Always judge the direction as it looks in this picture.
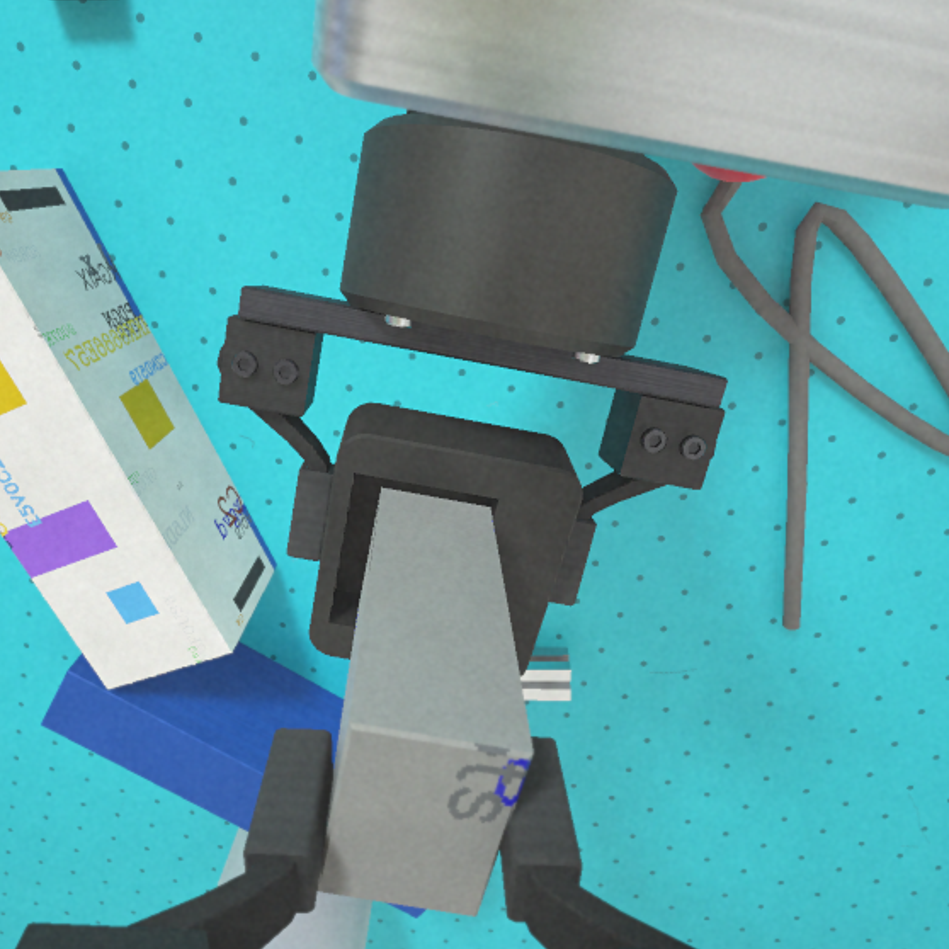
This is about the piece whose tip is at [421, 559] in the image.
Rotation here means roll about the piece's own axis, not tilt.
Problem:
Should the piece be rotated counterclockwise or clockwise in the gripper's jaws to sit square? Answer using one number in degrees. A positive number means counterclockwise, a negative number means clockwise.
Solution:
10
